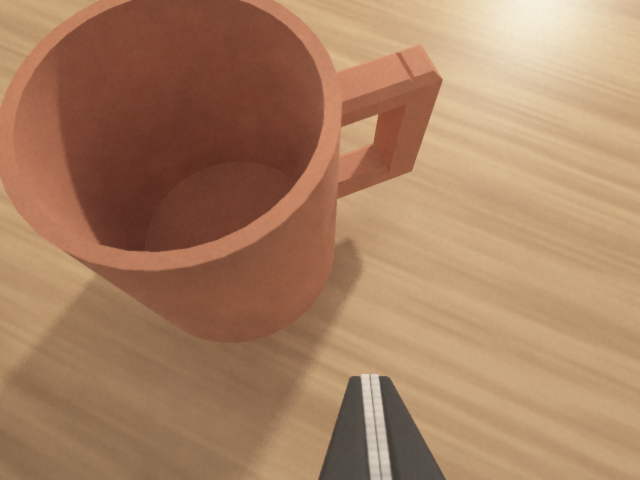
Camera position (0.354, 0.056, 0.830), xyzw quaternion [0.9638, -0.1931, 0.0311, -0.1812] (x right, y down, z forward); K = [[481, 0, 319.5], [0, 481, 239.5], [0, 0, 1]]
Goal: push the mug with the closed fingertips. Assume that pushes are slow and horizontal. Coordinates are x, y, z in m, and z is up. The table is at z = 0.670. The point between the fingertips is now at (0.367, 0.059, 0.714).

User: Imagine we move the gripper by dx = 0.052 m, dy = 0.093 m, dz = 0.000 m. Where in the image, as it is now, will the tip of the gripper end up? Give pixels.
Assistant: (395, 32)

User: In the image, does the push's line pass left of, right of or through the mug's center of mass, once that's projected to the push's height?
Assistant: Right of it

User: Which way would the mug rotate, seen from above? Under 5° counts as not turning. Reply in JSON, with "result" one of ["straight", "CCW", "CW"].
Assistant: {"result": "CCW"}

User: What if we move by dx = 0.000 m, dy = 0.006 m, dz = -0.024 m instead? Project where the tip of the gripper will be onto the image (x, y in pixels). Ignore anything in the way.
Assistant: (352, 375)

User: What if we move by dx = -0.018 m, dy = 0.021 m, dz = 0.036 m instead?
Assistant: (241, 299)

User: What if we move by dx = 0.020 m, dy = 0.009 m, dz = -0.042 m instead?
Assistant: (402, 345)

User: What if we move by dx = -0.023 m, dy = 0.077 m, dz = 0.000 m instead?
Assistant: (178, 154)

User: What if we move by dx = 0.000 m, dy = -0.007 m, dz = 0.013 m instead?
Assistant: (387, 416)

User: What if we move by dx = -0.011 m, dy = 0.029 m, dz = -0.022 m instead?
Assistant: (286, 312)

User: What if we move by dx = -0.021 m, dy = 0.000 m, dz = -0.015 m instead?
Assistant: (287, 427)
